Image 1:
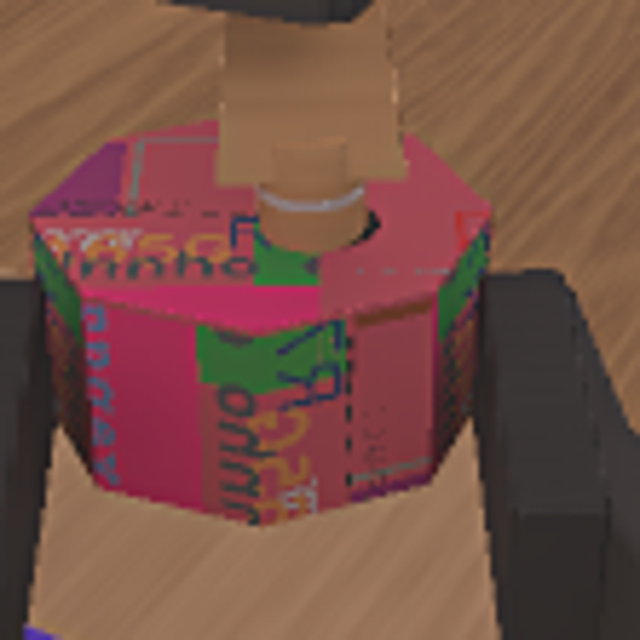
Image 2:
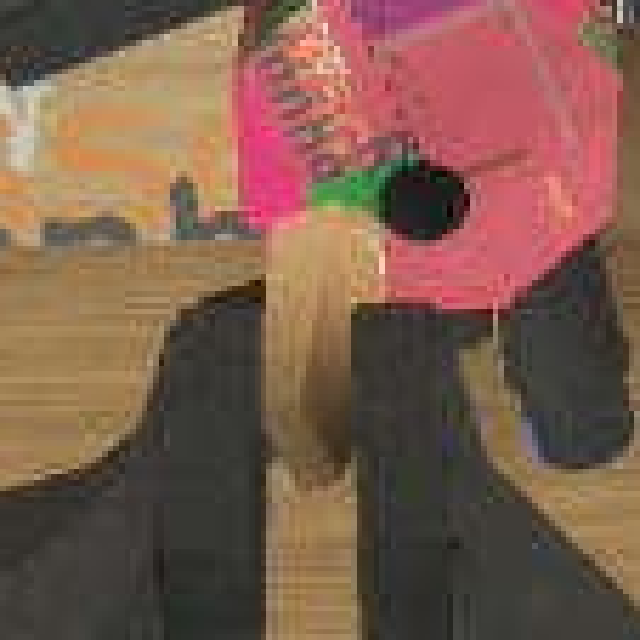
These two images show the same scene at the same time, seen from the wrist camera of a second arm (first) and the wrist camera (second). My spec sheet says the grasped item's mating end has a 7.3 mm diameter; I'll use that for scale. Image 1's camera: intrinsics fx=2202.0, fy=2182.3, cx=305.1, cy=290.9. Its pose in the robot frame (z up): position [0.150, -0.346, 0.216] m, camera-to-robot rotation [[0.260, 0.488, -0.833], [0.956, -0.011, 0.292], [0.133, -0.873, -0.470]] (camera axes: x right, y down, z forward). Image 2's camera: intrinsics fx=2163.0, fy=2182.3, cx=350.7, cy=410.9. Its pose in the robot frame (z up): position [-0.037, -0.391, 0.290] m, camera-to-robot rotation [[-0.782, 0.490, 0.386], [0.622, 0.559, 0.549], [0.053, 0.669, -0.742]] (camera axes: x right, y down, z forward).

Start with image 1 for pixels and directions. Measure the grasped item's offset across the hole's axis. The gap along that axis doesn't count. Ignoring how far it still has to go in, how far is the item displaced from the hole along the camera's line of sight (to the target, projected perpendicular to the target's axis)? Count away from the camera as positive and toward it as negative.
-7 mm
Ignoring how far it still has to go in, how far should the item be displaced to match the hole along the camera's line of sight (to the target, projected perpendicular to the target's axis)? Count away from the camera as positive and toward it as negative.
+7 mm
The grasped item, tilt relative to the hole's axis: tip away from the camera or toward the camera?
Away
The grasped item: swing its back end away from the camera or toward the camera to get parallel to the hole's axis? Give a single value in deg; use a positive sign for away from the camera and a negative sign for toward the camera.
+4
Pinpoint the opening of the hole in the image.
[325, 223]
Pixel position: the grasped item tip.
[313, 225]
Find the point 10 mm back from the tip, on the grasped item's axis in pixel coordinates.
[308, 95]
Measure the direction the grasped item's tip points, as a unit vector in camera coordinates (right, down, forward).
[0.03, 0.83, 0.56]
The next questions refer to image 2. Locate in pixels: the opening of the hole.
[423, 202]
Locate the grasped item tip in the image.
[343, 242]
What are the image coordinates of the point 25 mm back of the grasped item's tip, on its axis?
[305, 423]
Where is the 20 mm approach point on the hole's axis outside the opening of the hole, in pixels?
[419, 337]
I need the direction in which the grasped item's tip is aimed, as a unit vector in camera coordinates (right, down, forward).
[0.11, -0.58, 0.81]
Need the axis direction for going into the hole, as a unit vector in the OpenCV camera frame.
[0.04, -0.58, 0.81]
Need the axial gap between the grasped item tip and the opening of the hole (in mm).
3 mm
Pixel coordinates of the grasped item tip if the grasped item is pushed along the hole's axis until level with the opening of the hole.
[345, 220]
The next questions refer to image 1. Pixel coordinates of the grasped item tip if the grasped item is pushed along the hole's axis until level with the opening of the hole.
[313, 269]
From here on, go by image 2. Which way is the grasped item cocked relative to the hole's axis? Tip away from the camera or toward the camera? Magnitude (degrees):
0 degrees
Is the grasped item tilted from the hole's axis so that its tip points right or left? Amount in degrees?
Right, 4 degrees
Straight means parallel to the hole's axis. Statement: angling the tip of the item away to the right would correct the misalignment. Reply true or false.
false
